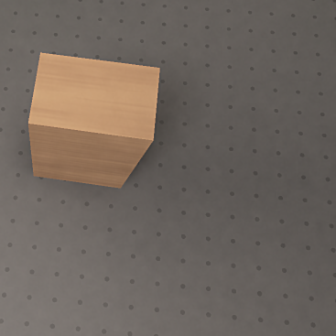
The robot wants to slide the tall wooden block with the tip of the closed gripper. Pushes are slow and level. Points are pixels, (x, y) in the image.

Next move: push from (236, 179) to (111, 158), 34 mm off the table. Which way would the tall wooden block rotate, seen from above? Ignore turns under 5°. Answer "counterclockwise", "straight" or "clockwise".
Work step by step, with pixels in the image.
In the image, it goes mostly left.
The center of mass is at (86, 130).
The push's line passes below the center of mass.
Pushing left, below the center of mass, turns it clockwise.
Answer: clockwise
